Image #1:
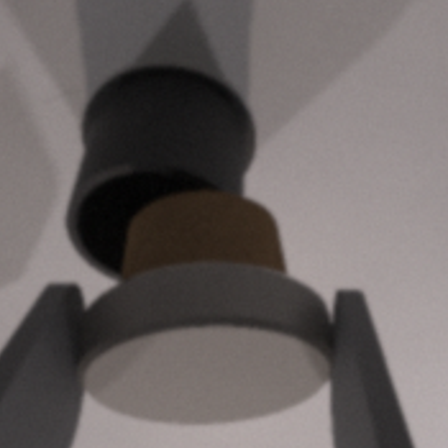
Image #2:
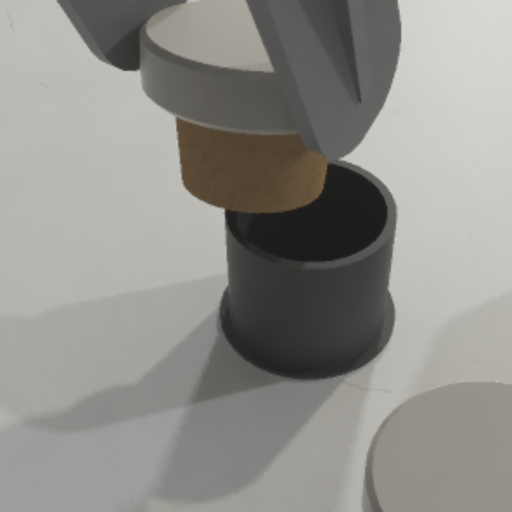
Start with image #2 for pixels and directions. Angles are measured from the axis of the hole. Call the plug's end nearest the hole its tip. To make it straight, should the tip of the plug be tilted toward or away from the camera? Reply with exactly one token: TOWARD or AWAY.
AWAY

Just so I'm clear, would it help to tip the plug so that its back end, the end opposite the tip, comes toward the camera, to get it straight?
Yes

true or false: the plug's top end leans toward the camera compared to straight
false

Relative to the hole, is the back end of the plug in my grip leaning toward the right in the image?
Yes

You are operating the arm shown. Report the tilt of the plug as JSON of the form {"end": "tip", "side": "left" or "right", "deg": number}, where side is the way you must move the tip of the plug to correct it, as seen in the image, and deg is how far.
{"end": "tip", "side": "right", "deg": 3}

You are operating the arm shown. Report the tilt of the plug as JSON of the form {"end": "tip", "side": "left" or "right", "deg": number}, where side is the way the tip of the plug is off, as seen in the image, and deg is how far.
{"end": "tip", "side": "left", "deg": 3}

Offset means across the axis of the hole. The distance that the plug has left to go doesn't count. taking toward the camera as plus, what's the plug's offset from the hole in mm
-1 mm

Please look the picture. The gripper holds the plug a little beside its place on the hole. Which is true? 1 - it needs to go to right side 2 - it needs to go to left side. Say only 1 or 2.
1

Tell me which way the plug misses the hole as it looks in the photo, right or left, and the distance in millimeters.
Left, 10 millimeters

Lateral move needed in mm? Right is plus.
10 mm
